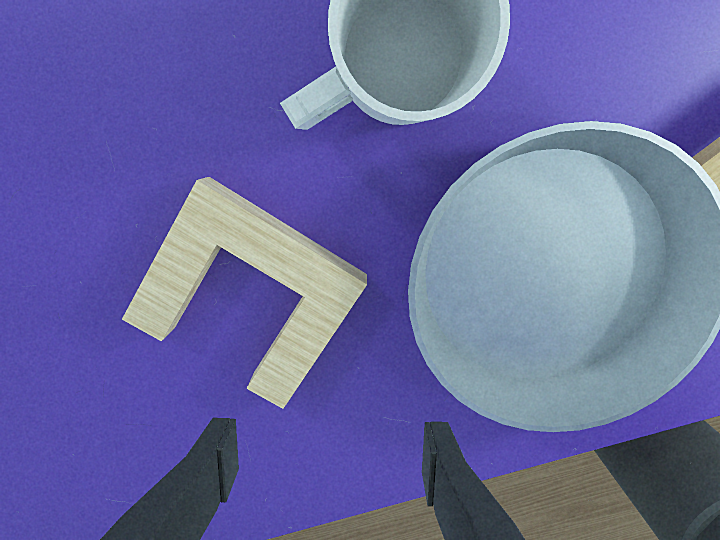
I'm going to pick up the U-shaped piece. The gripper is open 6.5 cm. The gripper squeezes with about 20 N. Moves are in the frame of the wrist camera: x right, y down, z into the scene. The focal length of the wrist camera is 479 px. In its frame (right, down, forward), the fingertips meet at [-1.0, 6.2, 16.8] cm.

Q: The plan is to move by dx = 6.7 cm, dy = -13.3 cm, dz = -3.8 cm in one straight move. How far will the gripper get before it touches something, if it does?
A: All the way

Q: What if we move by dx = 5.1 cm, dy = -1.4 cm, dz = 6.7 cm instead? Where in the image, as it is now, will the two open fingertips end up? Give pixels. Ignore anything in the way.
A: [376, 365] and [508, 367]

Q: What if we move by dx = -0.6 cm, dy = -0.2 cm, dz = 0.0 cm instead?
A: [222, 437] and [407, 441]

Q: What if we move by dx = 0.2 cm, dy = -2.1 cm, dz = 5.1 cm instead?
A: [269, 357] and [411, 359]

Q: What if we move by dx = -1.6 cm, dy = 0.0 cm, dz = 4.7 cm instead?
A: [229, 405] and [373, 408]
